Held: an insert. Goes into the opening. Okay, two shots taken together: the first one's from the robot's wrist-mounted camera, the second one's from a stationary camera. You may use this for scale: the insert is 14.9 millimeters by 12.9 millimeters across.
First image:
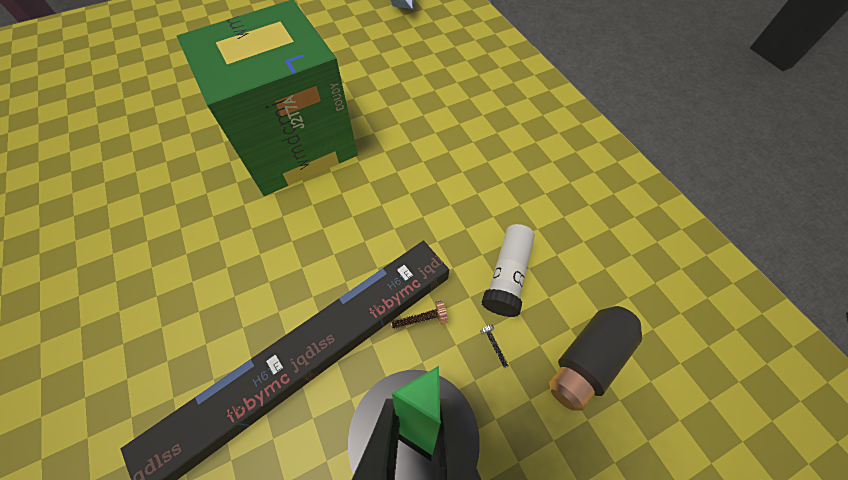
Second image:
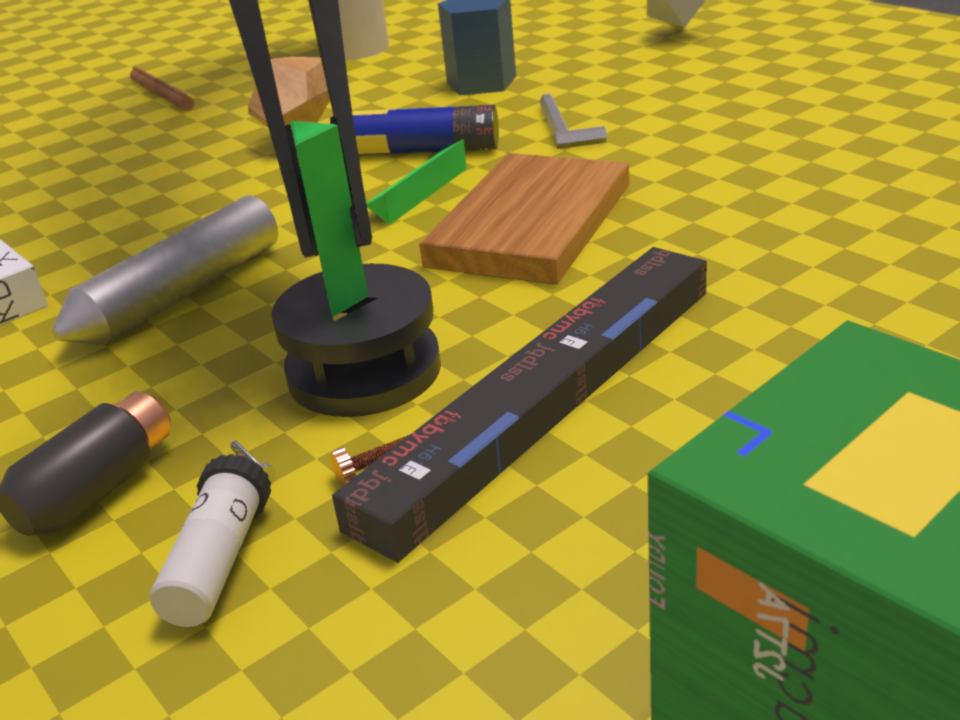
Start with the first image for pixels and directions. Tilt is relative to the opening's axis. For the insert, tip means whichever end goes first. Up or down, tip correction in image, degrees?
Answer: Up 7°
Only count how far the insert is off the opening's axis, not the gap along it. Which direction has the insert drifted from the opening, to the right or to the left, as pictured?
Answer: It has drifted to the right.
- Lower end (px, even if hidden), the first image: (421, 434)
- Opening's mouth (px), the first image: (418, 435)
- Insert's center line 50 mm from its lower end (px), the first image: (422, 404)
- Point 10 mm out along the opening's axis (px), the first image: (417, 434)
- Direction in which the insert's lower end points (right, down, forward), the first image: [-0.01, 0.59, 0.80]
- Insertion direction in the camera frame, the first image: [0.01, 0.49, 0.87]
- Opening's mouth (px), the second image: (346, 304)
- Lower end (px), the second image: (342, 302)
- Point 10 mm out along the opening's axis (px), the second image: (341, 277)
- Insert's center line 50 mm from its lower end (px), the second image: (315, 168)
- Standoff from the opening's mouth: 1.0 mm
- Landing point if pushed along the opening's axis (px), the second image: (343, 305)
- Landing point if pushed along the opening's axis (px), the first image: (421, 434)
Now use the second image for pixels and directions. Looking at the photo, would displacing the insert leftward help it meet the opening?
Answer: No
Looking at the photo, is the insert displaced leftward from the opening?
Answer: Yes
